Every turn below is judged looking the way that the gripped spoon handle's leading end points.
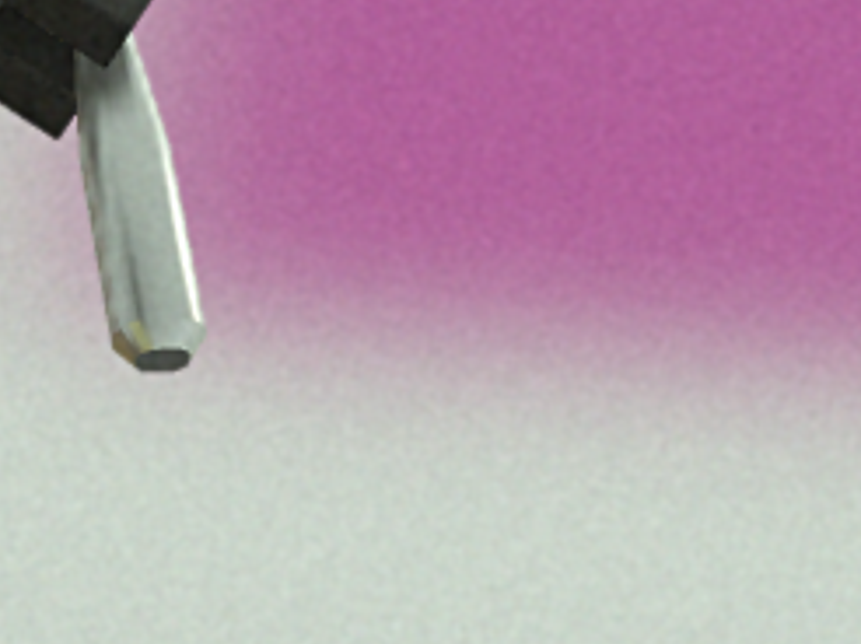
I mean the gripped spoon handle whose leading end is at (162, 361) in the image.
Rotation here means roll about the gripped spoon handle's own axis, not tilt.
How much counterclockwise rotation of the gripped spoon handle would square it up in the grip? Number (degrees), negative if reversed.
17
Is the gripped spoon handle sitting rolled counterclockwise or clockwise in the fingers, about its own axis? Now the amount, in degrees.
17° clockwise
